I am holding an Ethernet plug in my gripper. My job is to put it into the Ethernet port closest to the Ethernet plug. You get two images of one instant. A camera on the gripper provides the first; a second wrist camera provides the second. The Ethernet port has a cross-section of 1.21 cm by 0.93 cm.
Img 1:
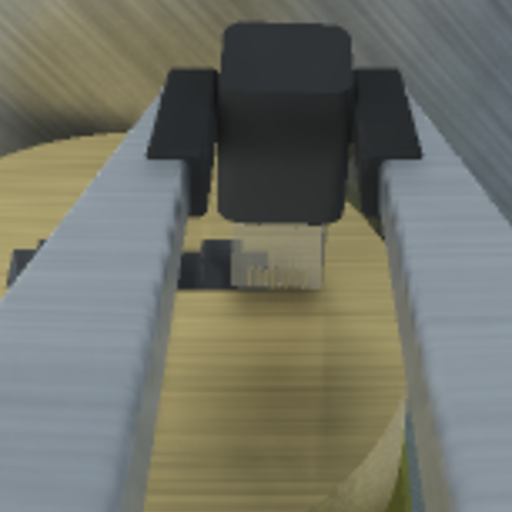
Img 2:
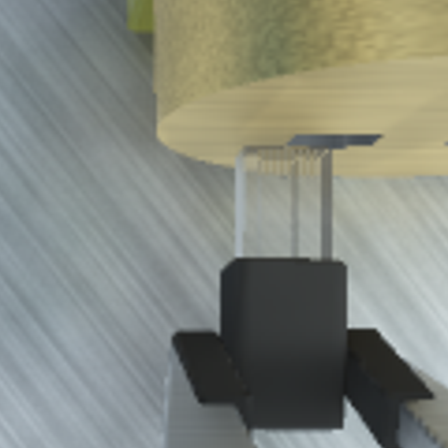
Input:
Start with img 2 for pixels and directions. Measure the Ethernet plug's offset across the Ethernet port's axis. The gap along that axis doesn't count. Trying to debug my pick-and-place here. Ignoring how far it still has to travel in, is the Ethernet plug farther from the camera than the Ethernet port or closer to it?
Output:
Closer

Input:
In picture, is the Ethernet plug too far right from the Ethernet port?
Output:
No

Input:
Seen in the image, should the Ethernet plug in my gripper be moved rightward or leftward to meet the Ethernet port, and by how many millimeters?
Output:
Rightward, 6.8 mm

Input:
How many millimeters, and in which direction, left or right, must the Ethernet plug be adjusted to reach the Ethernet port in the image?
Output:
6.8 mm, right

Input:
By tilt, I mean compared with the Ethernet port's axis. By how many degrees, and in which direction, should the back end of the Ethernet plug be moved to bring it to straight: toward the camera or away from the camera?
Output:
2°, away from the camera

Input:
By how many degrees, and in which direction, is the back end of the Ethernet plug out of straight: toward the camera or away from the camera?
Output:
2°, toward the camera

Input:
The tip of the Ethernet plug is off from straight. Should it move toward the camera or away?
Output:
toward

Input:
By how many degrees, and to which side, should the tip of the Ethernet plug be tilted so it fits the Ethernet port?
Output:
2° to the left

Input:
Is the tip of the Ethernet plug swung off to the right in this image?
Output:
Yes.

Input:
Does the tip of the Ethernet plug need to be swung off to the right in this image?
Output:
No.
